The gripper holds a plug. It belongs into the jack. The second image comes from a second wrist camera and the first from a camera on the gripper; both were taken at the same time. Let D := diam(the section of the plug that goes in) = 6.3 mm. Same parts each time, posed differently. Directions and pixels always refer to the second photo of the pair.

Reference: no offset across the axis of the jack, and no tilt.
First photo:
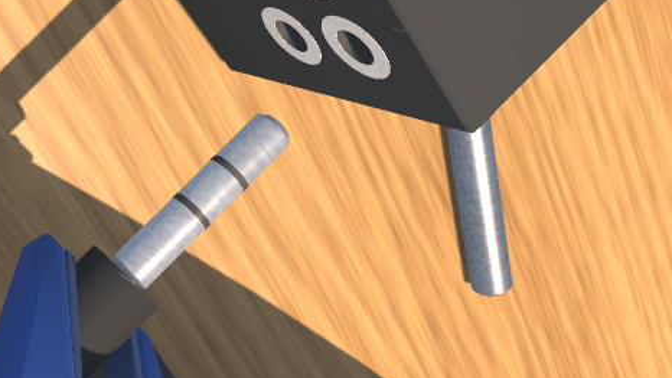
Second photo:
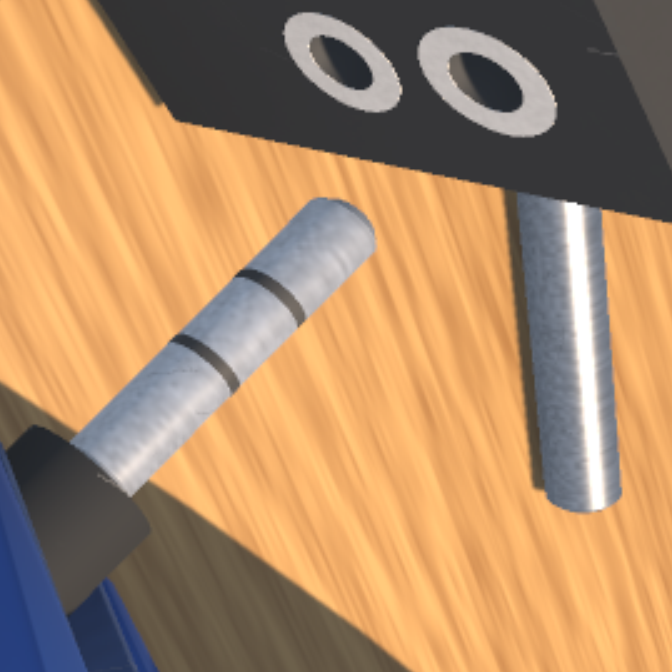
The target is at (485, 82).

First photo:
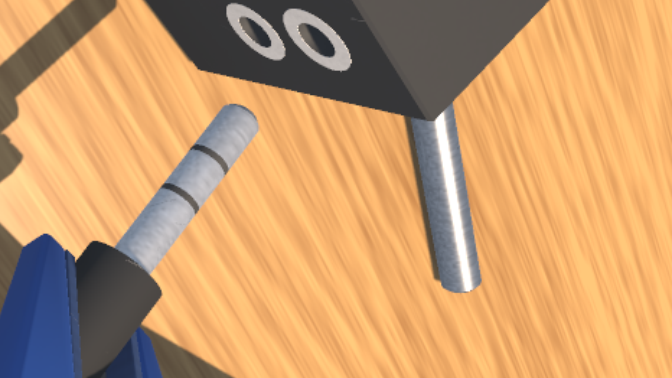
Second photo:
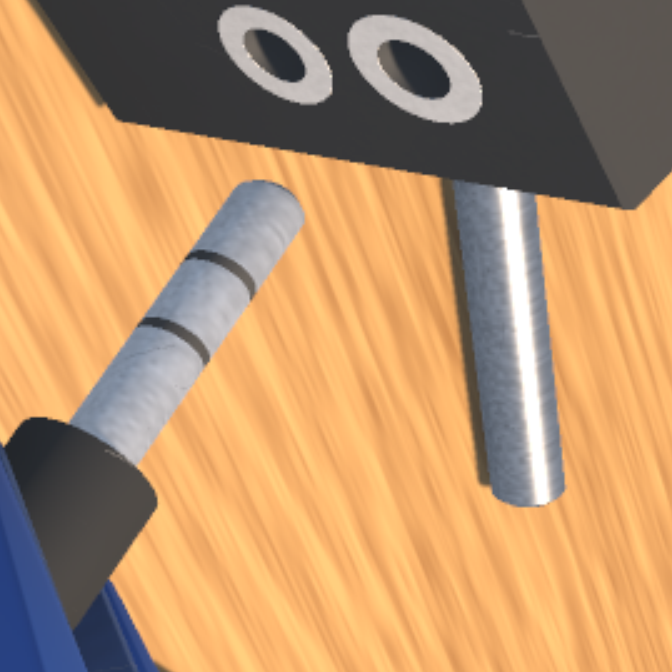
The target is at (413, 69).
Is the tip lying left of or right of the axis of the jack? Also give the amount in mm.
left, 0.9 mm
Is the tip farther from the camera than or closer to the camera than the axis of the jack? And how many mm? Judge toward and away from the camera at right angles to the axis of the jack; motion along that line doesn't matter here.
farther, 6.0 mm
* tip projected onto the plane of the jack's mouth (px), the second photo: (377, 90)

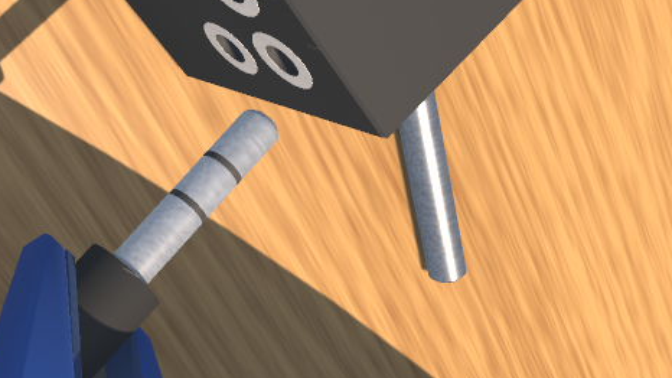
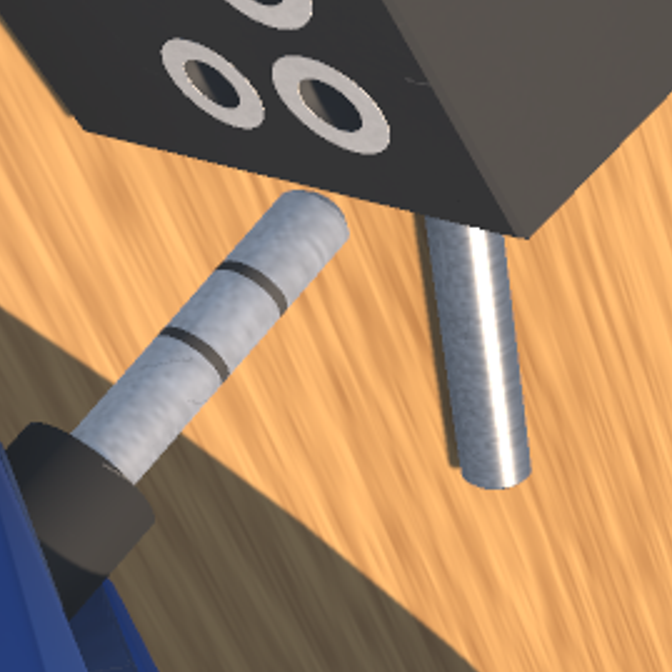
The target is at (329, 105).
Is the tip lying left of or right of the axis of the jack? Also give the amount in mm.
right, 5.5 mm
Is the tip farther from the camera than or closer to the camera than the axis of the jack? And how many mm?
closer, 7.5 mm
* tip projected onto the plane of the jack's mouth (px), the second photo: (411, 116)

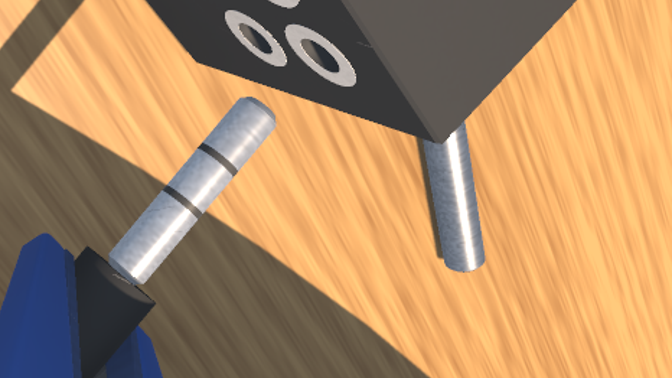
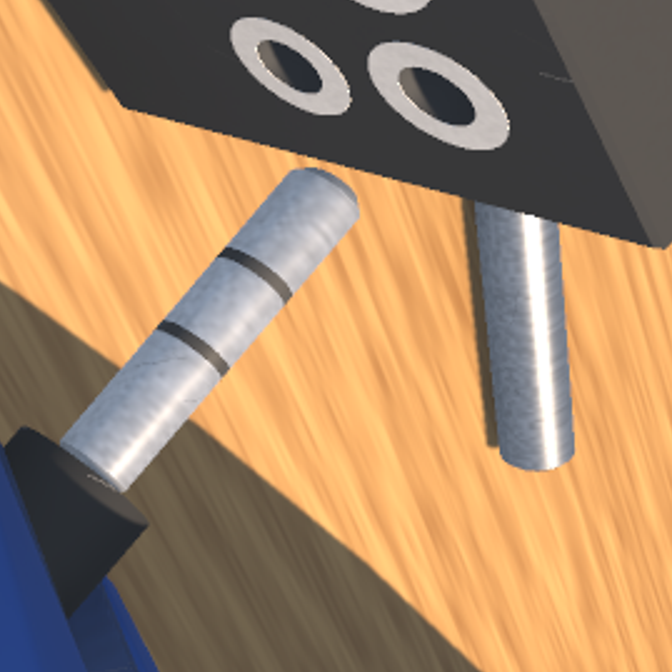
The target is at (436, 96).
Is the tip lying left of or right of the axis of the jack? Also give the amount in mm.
left, 1.2 mm
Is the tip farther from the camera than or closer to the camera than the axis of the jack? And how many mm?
farther, 1.1 mm
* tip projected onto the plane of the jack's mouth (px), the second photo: (418, 92)
